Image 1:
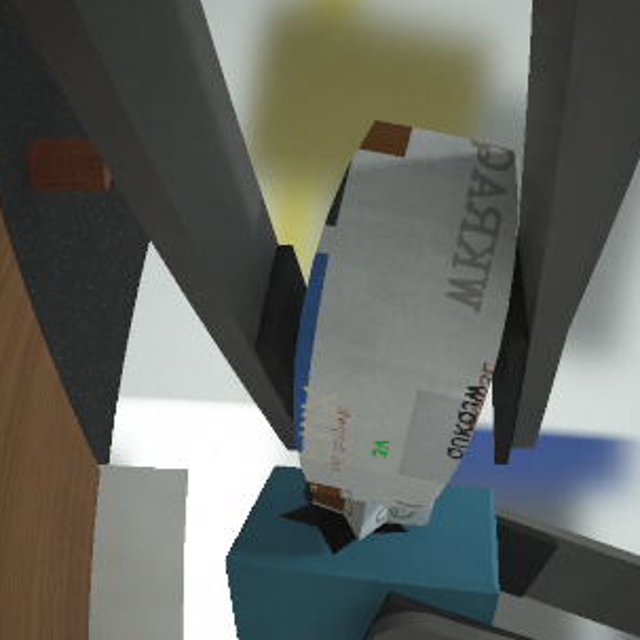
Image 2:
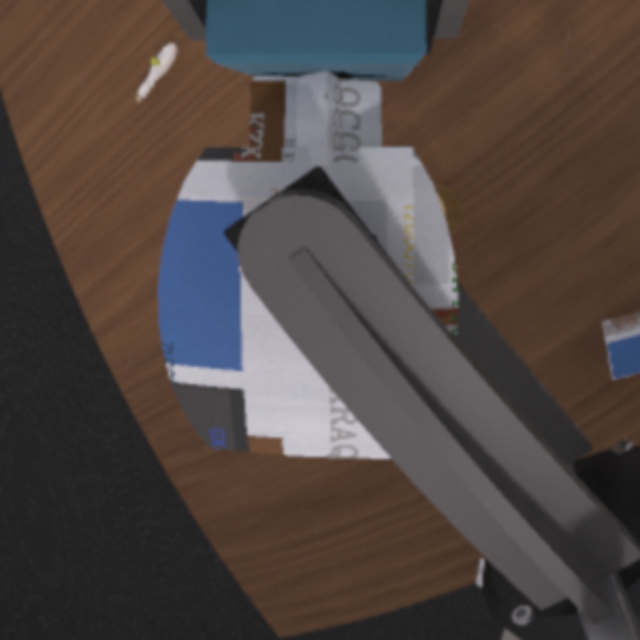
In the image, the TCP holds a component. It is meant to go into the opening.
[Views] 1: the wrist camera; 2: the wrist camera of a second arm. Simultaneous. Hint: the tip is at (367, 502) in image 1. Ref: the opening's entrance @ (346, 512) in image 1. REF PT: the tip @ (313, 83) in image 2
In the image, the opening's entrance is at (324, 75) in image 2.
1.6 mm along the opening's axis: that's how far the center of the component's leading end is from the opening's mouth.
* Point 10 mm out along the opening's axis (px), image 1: (347, 467)
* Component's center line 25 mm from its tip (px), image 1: (391, 384)
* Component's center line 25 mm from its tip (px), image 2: (312, 220)
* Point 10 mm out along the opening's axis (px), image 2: (324, 128)
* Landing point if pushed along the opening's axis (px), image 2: (313, 74)
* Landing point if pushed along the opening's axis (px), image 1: (367, 509)
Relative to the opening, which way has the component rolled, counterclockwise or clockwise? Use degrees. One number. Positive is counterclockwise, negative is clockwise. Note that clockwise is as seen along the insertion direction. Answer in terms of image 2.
1
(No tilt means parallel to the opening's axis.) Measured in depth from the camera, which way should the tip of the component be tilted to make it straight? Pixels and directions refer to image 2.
Toward the camera
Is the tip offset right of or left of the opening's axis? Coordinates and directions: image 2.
Left
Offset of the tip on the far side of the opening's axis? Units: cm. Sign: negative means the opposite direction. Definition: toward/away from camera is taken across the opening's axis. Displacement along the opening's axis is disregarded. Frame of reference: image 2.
-0.4
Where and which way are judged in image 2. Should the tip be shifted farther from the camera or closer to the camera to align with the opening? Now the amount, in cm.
0.4 cm farther
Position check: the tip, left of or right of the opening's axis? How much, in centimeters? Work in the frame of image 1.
0.4 cm right
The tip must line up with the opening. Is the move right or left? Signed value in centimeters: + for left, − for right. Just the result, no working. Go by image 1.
0.4
